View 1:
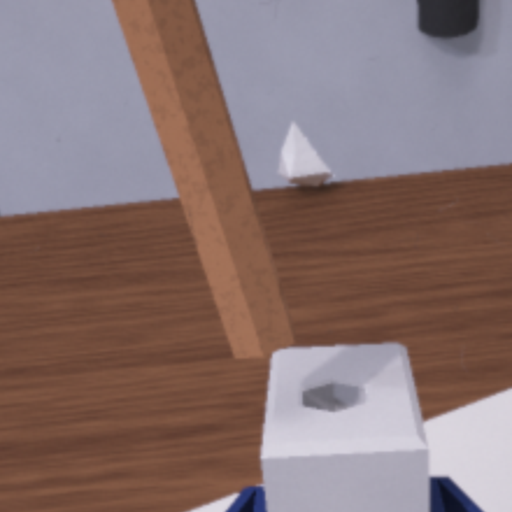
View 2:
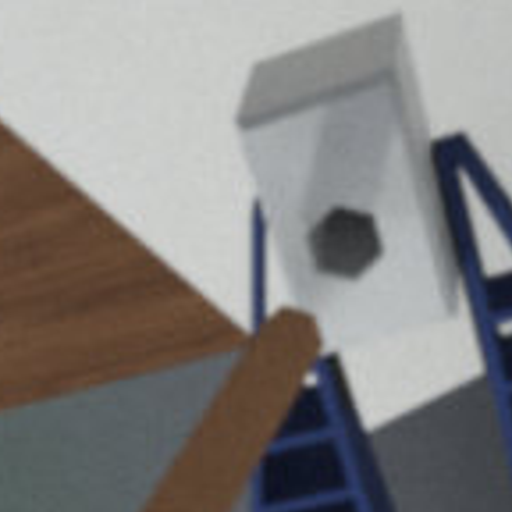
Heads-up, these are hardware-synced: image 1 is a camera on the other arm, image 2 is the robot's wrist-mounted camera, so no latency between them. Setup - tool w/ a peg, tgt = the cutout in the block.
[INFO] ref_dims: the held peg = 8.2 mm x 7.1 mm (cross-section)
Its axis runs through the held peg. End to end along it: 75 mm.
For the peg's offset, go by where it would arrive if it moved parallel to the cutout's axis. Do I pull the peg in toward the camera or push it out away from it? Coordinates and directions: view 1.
Push it out away from the camera, 5.1 mm.
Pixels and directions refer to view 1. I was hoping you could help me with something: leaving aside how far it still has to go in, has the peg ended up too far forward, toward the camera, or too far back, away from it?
forward
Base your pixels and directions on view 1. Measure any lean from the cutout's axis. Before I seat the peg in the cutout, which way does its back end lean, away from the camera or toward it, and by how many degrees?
Away from the camera, by 2 degrees.
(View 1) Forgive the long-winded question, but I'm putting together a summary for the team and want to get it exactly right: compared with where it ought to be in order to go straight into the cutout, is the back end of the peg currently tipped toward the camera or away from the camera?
Away
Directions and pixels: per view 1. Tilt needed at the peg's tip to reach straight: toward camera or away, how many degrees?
Away, 2°
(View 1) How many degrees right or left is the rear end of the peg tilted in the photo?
12° left.
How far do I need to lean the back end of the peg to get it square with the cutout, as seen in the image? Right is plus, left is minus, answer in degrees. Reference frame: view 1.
12°
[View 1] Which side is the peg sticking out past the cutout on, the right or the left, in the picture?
left
